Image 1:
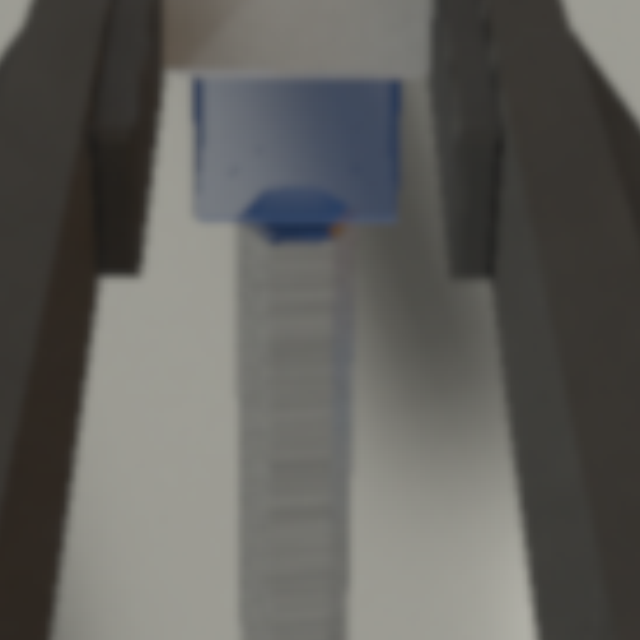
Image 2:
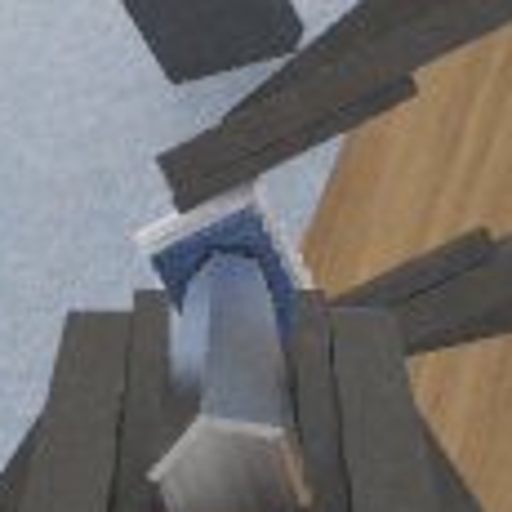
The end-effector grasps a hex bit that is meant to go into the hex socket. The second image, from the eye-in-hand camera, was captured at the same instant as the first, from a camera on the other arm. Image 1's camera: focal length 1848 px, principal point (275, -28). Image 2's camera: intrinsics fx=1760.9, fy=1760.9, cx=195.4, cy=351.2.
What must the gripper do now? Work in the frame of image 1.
Roll the hex bit 7° counterclockwise, as seen from its rear end. Then push it straight in.

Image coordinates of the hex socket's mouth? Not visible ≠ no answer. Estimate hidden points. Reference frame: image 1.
(296, 180)

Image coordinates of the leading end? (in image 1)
(296, 209)

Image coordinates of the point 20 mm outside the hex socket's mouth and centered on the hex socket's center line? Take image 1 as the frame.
(294, 430)

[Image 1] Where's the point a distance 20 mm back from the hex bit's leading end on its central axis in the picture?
(295, 454)

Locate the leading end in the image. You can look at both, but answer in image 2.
(229, 291)

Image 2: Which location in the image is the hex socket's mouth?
(229, 288)

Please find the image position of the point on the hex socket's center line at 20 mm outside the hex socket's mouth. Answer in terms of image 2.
(229, 315)

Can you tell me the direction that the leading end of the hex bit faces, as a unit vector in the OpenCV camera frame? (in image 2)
[0.02, -0.15, 0.99]

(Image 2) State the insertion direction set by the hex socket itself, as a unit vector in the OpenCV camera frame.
[0.02, -0.15, 0.99]

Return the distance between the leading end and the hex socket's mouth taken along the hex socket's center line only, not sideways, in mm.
2.1 mm

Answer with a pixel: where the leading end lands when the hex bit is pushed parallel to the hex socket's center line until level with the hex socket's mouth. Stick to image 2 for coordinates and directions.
(229, 288)

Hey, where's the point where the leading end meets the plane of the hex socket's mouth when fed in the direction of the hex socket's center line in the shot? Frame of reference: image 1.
(296, 181)

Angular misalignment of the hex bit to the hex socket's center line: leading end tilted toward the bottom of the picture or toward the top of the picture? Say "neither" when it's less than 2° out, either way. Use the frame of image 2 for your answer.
neither

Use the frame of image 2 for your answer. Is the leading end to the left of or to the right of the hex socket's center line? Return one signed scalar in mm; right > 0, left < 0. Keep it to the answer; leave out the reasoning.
0.0

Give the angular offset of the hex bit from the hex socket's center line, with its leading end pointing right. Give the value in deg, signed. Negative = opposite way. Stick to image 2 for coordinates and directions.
0
